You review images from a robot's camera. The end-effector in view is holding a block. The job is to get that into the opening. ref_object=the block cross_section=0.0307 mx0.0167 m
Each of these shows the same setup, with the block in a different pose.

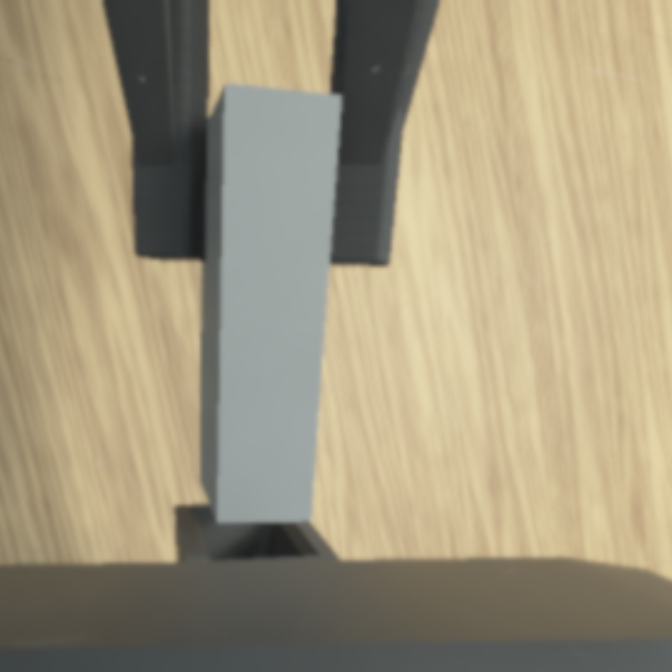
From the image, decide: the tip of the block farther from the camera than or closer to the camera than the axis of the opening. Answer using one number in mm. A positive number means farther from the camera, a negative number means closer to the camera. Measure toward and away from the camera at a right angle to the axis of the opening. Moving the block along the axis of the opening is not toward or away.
-2.3
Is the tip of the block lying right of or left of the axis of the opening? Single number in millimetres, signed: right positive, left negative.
0.5
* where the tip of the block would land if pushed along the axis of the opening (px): x=250, y=532
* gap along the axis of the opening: 6.6 mm

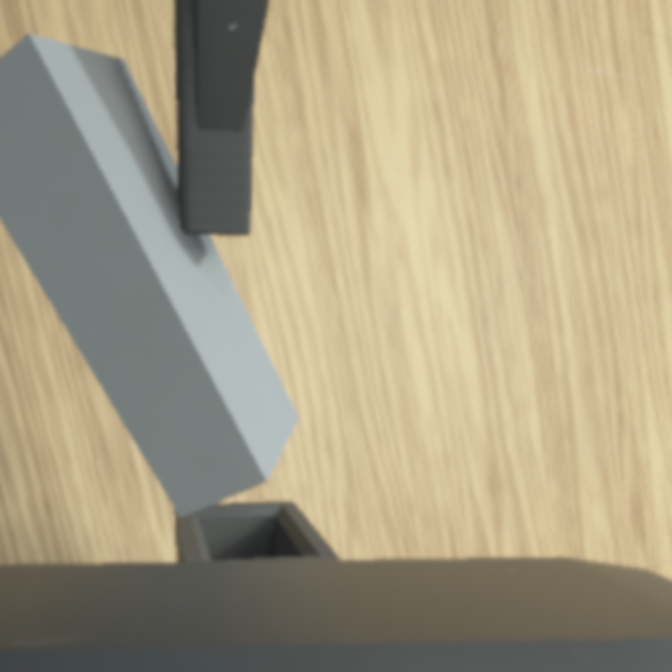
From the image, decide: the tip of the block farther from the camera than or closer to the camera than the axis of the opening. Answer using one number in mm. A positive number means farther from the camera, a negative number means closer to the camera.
-9.9
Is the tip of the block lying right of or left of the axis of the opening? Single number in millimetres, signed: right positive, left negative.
-0.6
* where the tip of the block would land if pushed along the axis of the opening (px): x=244, y=545
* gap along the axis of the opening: 15.1 mm

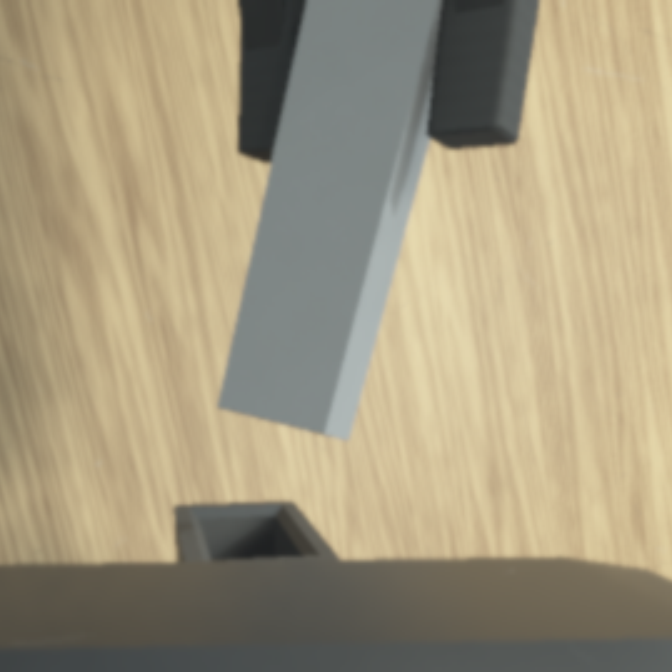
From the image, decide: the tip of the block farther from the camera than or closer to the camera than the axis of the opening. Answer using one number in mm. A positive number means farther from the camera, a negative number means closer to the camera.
-15.4
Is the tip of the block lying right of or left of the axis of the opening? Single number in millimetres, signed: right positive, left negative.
7.5
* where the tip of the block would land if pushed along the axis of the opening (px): x=286, y=555
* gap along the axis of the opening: 22.9 mm
